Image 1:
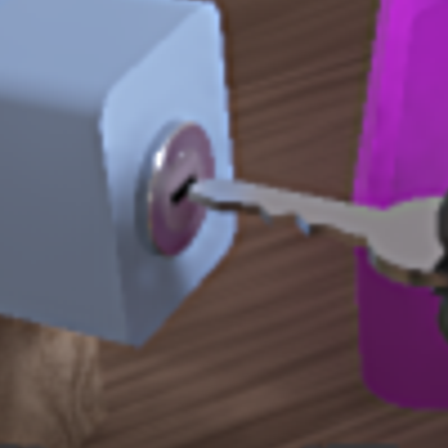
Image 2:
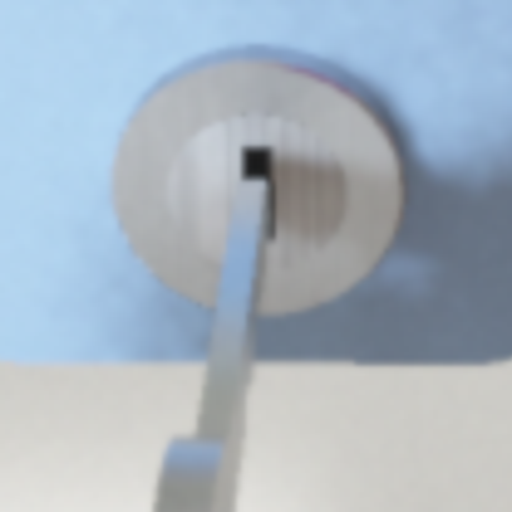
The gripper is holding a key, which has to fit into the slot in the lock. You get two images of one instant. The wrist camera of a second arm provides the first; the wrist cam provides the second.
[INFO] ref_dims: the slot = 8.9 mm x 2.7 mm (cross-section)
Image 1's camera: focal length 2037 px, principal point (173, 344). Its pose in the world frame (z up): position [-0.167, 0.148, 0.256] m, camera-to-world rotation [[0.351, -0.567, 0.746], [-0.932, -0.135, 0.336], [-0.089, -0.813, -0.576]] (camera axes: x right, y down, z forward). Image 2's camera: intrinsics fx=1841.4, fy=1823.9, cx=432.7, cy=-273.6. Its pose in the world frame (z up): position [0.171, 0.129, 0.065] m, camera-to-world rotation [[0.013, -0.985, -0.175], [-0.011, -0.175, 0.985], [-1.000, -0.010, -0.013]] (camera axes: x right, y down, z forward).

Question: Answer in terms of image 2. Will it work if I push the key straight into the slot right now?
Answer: Yes. It's lined up and straight, so slide it straight in.
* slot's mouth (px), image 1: (183, 190)
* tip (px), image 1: (192, 191)
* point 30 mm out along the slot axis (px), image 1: (343, 222)
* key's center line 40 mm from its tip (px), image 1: (410, 236)
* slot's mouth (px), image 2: (257, 194)
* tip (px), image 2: (255, 206)
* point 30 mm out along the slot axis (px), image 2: (219, 449)
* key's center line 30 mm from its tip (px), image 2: (217, 467)
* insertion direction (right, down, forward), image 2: [-0.01, -0.31, 0.95]
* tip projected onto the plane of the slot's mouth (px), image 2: (257, 194)
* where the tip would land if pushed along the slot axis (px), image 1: (183, 190)
